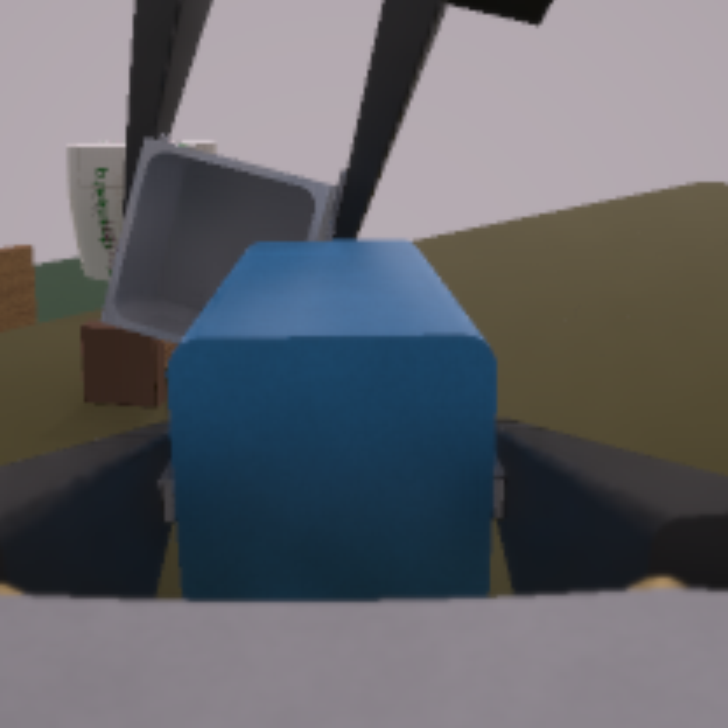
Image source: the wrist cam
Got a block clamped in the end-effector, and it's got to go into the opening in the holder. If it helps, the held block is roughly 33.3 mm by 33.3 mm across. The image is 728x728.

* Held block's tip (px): [333, 328]
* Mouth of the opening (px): [212, 254]
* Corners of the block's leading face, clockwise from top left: [242, 241], [420, 239], [420, 411], [248, 413]
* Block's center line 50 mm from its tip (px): [333, 399]
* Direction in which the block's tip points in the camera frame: [-0.01, -0.19, 0.98]
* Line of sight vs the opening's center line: 11°
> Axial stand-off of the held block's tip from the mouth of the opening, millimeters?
Can't tell exactly when looking along the axis: roughly 0 to 7 mm. A side view would help.
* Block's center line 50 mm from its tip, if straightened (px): [308, 374]
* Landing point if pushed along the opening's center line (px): [333, 326]
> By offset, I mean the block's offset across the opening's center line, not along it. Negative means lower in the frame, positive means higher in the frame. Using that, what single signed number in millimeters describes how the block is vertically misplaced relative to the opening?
-14 mm
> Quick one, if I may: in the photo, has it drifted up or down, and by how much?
Down, 14 mm
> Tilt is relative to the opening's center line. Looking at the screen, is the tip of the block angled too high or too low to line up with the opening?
Too high
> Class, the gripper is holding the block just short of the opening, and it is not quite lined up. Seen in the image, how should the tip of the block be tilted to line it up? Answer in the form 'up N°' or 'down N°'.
down 4°
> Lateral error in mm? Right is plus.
23 mm
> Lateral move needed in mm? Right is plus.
-23 mm
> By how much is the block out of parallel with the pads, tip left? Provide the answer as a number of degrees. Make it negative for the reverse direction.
0
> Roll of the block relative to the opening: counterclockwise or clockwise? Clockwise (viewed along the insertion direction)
Counterclockwise
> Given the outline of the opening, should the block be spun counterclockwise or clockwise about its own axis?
Clockwise
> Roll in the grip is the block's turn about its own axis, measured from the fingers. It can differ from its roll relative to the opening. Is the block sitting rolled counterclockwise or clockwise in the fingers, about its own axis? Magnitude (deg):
0°
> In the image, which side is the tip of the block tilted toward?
Left
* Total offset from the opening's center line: 27 mm
